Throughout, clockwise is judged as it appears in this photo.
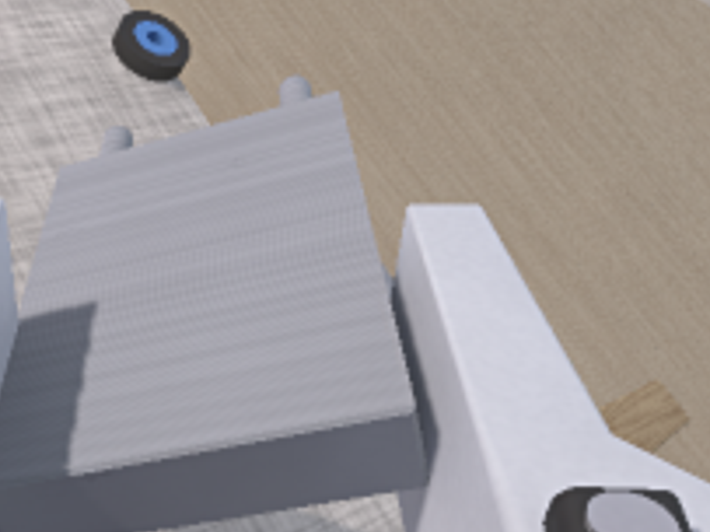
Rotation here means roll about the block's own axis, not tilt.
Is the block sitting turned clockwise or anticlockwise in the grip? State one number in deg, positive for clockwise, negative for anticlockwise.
-17
